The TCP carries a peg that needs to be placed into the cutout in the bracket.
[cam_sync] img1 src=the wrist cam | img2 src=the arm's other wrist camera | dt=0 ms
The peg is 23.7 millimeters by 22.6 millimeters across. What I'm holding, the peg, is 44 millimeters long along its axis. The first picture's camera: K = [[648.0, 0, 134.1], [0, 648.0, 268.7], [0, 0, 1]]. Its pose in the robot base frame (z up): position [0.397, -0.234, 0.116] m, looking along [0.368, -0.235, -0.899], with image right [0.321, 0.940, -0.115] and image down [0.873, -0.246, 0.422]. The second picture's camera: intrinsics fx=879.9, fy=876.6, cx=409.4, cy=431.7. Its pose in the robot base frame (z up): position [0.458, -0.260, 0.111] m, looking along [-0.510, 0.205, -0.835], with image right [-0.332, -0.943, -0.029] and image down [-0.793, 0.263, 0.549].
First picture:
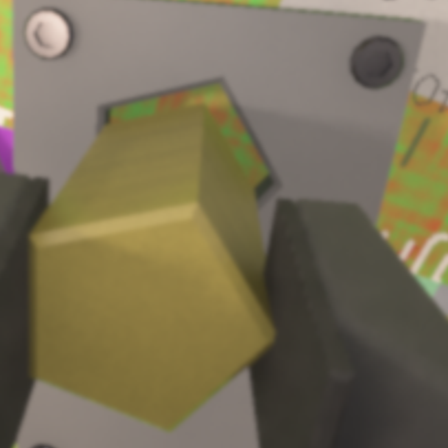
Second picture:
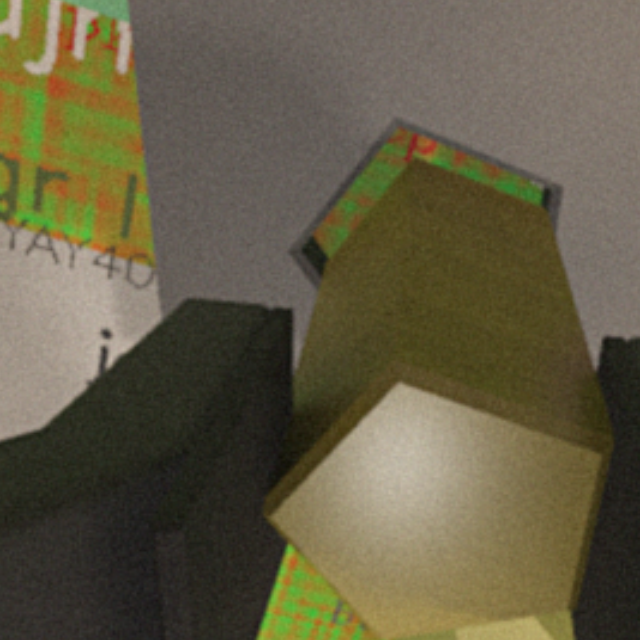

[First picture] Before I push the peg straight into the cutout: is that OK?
Yes. It's lined up and straight, so push it straight in.
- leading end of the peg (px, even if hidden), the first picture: (170, 178)
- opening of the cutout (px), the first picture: (178, 175)
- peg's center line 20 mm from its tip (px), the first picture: (159, 227)
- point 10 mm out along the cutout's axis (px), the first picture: (174, 196)
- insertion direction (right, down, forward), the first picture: [0.11, -0.42, 0.90]
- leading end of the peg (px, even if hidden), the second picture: (443, 266)
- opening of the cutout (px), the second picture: (432, 262)
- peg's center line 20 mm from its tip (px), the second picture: (443, 353)
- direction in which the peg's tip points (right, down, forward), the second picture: [0.03, -0.55, 0.84]
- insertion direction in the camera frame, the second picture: [0.03, -0.55, 0.84]
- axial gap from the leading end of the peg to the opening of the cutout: 1 mm
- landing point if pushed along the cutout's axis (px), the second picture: (443, 261)
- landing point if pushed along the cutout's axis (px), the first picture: (170, 175)
